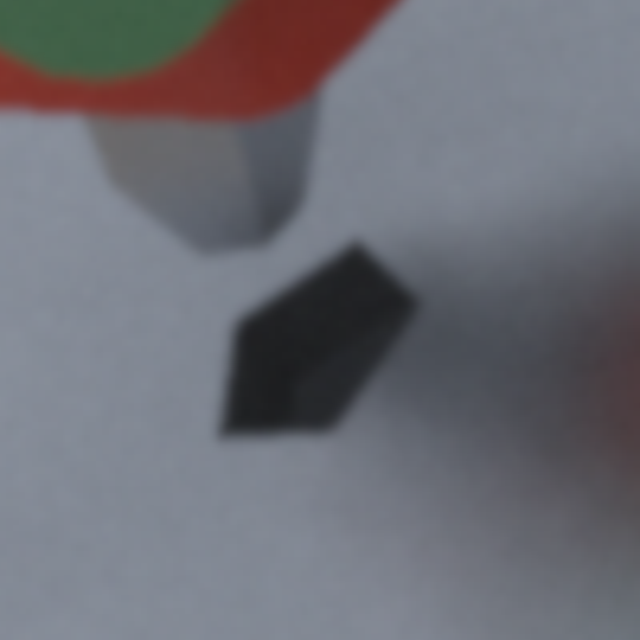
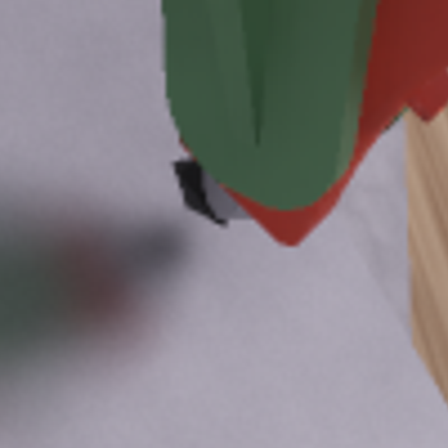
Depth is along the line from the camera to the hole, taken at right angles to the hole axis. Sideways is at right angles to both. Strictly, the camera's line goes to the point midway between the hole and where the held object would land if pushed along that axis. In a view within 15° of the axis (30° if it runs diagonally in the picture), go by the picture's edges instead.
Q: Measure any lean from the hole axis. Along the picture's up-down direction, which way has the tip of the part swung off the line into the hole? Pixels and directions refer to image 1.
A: Downward

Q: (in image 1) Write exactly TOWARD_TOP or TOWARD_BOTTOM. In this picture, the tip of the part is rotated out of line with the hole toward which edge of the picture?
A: TOWARD_BOTTOM

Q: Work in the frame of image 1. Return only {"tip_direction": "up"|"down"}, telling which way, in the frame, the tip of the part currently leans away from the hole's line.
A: {"tip_direction": "down"}

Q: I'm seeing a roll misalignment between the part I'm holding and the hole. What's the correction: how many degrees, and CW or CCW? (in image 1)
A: 16.2° CW

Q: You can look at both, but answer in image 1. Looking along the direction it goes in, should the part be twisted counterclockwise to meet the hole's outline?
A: No.

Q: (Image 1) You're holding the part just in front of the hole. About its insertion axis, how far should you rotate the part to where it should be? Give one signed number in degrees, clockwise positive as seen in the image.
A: +16.2°

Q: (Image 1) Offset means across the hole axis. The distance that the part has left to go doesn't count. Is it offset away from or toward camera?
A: Away

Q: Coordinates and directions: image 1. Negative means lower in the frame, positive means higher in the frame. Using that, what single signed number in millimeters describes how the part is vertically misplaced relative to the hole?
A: +1.7 mm
